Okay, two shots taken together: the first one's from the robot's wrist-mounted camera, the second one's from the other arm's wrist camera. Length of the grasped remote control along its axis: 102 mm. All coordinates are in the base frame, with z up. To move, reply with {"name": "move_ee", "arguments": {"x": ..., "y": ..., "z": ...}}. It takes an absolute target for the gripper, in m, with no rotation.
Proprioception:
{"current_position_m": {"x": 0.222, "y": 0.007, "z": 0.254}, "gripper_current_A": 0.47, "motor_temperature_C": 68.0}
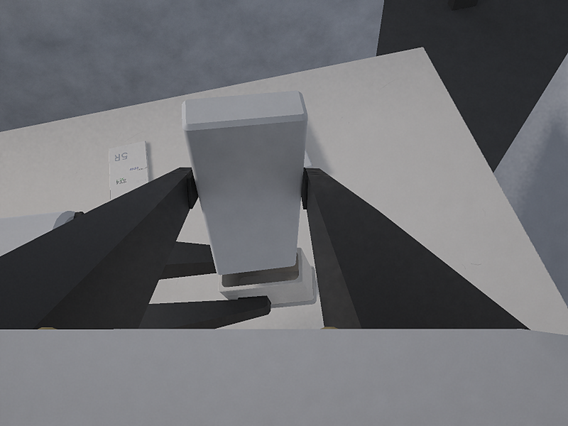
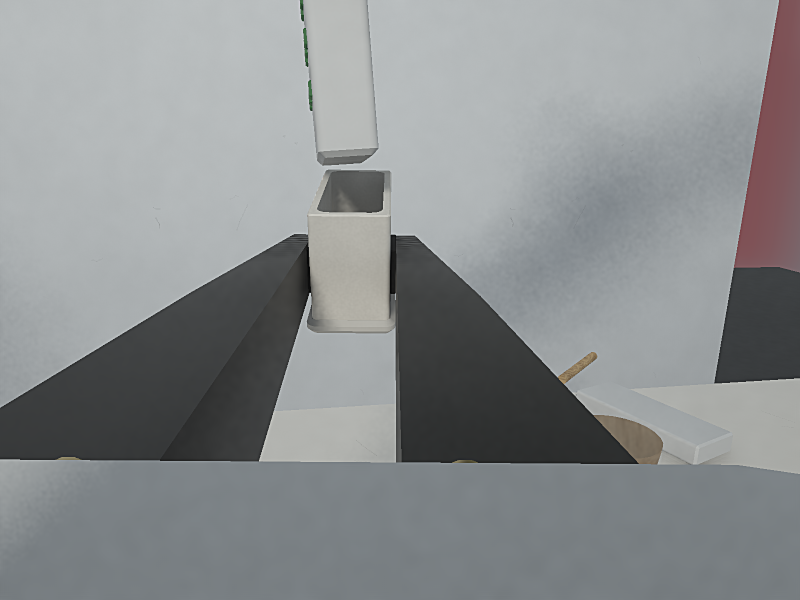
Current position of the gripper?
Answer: {"x": 0.222, "y": 0.007, "z": 0.254}
